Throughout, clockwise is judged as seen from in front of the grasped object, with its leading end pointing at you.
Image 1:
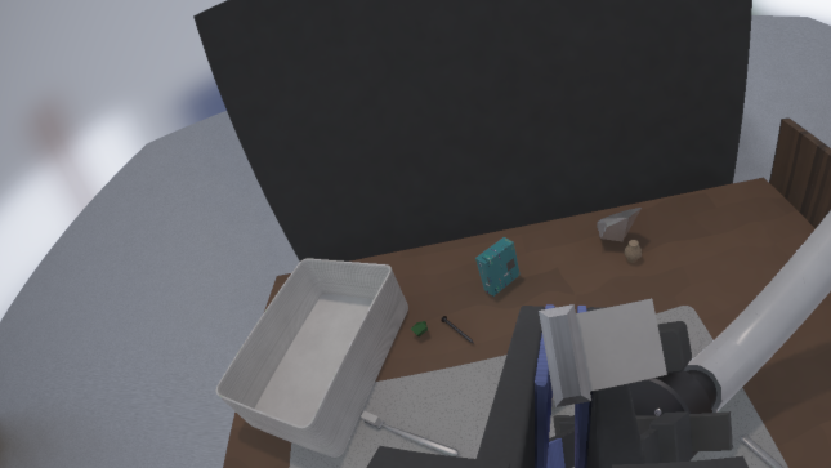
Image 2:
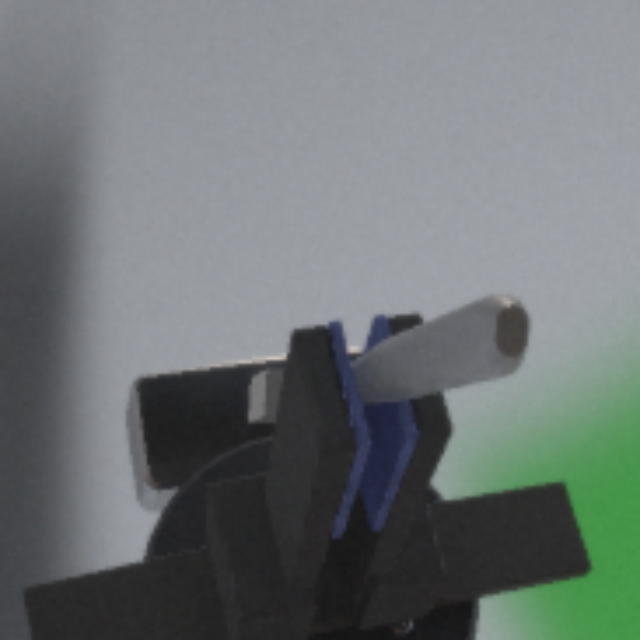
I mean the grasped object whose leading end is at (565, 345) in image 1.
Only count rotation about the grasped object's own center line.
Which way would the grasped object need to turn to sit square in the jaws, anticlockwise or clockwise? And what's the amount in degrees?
Anticlockwise, 12 deg
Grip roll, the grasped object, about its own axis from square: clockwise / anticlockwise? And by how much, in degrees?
Clockwise, 12 deg
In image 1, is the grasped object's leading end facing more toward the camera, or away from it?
Away
